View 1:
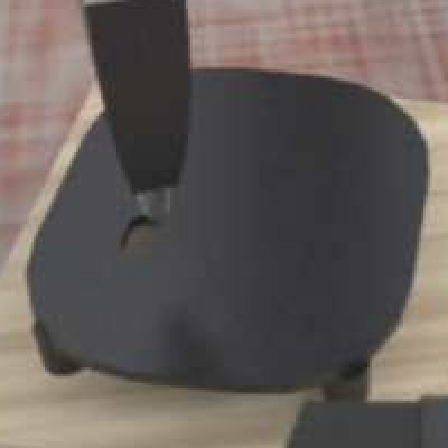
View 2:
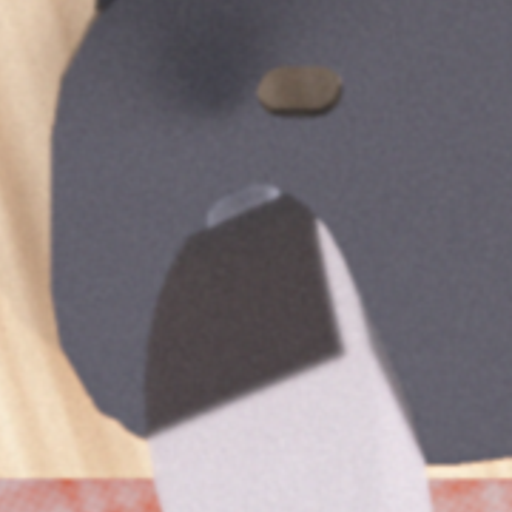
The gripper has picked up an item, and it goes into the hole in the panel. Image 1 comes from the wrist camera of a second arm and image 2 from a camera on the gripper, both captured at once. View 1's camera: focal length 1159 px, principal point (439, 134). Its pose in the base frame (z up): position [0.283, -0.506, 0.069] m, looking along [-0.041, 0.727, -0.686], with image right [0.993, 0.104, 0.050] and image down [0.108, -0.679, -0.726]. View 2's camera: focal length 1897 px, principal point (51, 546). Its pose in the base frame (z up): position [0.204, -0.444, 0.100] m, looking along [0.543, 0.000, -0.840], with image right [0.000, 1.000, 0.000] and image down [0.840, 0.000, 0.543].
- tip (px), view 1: (156, 215)
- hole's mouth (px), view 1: (140, 234)
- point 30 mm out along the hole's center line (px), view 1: (97, 7)
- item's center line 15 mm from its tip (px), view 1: (141, 103)
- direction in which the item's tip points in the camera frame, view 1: [-0.08, 0.71, 0.70]
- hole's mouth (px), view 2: (300, 92)
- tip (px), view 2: (242, 194)
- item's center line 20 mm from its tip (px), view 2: (267, 343)
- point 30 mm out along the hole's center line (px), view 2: (361, 281)
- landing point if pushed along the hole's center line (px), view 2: (232, 147)
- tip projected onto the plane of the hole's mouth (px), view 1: (165, 270)

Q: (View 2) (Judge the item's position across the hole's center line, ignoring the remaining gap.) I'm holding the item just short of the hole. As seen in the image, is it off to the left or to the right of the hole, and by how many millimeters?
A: To the left, 5.4 mm

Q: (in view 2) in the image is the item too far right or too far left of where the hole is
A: too far left

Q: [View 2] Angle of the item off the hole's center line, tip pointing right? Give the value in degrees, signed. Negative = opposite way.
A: 1

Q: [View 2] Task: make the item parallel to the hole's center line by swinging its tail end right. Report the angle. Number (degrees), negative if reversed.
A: 1

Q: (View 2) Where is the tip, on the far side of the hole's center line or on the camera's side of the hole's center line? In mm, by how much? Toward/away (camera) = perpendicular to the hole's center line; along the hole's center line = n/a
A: 2.4 mm to the far side

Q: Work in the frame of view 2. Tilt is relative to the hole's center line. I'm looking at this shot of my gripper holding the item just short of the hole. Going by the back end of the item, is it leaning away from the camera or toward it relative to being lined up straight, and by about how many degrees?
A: Away from the camera, 2°

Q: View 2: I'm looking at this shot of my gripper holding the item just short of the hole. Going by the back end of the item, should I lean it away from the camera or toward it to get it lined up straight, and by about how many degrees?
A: Toward the camera, 2°

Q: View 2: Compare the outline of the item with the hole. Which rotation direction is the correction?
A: Clockwise

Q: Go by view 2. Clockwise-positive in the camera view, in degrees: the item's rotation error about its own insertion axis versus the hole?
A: -27°
